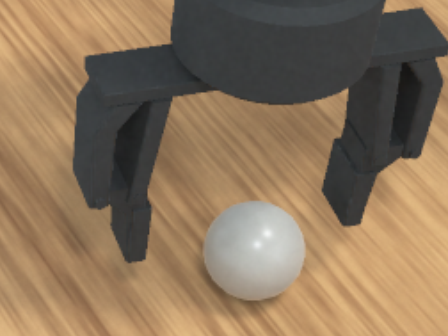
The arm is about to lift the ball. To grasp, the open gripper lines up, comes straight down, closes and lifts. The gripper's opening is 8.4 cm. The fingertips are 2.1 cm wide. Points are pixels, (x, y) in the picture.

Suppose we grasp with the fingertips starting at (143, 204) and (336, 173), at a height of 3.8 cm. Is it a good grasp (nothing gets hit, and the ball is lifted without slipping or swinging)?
No
